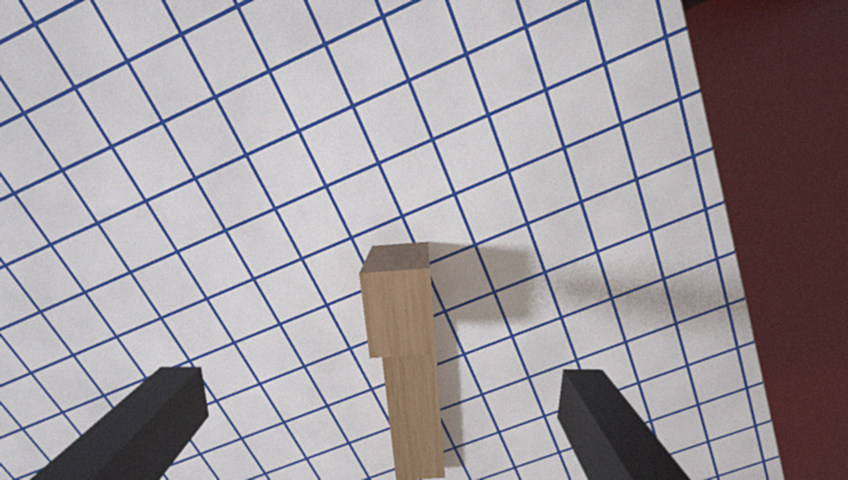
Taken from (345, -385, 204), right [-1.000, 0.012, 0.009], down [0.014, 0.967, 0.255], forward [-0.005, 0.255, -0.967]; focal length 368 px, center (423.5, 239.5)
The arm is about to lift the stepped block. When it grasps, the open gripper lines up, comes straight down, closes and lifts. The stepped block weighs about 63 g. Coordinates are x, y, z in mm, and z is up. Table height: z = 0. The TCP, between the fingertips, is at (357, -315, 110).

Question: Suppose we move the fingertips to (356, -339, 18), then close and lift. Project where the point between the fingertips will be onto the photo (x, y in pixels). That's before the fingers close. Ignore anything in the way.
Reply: (400, 235)

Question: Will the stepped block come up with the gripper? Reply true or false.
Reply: false
